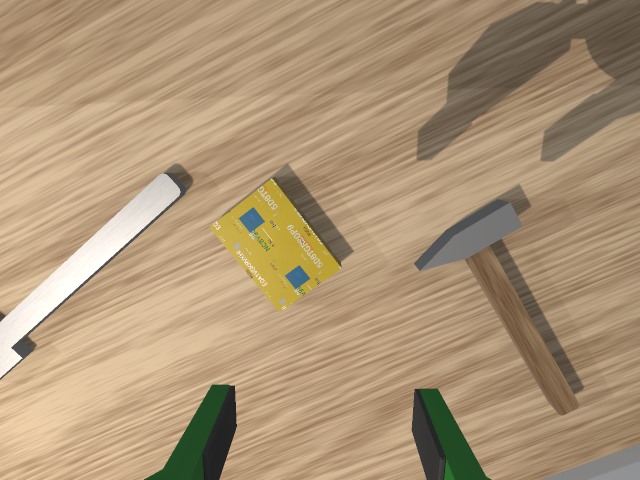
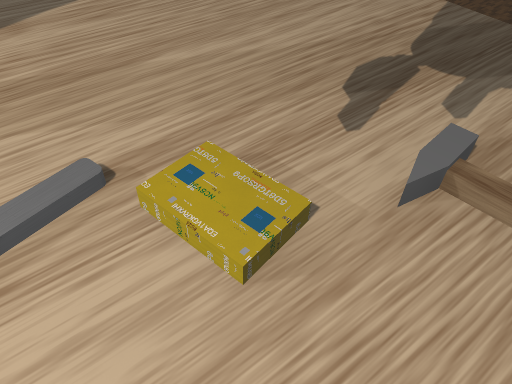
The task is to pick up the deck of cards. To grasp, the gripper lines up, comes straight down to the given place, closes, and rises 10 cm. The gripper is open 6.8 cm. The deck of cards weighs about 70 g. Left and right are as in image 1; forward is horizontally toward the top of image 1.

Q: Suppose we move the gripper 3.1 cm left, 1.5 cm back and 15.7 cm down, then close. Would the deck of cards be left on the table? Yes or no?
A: Yes

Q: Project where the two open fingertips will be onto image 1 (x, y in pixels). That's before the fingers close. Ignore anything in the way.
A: [244, 294] and [329, 295]

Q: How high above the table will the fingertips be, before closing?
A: 0.9 cm

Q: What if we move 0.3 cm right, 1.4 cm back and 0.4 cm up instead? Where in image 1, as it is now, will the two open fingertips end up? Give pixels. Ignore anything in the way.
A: [243, 444] and [421, 448]

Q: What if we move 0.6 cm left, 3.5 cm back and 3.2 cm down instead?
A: [243, 426] and [382, 429]

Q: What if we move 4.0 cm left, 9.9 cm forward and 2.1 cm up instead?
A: [56, 139] and [300, 141]

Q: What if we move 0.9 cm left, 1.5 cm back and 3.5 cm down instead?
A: [236, 386] and [377, 389]

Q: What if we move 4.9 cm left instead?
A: [109, 404] and [284, 407]

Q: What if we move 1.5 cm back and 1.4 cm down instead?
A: [244, 416] and [403, 420]

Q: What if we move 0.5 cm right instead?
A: [248, 406] and [425, 409]
